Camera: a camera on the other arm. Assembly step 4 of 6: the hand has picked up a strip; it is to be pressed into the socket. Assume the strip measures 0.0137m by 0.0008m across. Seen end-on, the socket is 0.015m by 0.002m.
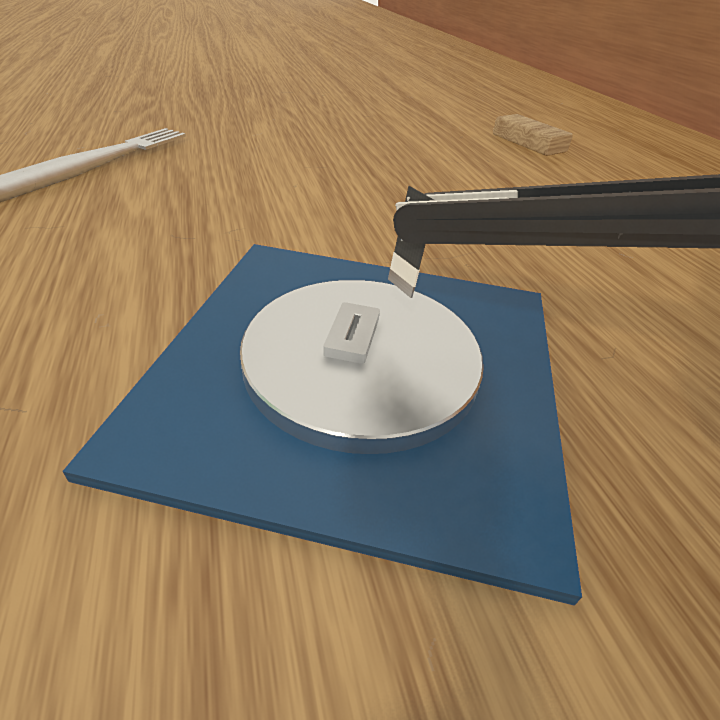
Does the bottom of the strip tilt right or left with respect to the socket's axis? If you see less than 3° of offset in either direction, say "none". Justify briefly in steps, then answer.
Bottom at (399, 288)
30 mm back along its center line: (420, 199)
If it were straight, that would be at (412, 201)
The difference has a component of 8.4 px right
At about 3.36 px/mm, that's 8.4 / 3.36 = 2.5 mm
Its upper end leans asin(2.5 / 30) = 5° that way, so its bottom points left
So: left
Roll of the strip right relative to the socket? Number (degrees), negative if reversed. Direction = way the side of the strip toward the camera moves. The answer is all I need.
42
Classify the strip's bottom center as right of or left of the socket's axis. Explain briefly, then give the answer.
Bottom at (399, 288), socket at (353, 326)
Gap along the axis ≈ 13.8 mm
Pushed straight in, it lands at (394, 321)
Its miss has a component of 40.8 px right
Scale that way ≈ 2.84 px/mm
Offset = 40.8 / 2.84 = 14.4 mm
So: right
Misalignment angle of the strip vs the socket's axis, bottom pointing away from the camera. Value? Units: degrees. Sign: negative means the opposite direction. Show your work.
If it were straight, the strip would be seen about 58° from end-on
It's seen about 65° from end-on
Its upper end leans 65 - 58 = 7° away from the camera, so its bottom points towards the camera
So: -7
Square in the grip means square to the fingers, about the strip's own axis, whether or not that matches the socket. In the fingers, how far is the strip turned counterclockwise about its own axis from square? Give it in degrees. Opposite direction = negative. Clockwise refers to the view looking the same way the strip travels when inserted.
-27
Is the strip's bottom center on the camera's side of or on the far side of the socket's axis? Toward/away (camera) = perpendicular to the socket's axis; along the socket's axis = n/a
far side
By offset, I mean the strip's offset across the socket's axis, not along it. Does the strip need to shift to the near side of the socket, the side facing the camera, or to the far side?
near
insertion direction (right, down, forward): [-0.07, 0.75, 0.66]
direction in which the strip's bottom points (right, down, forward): [-0.16, 0.81, 0.57]
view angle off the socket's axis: 53°
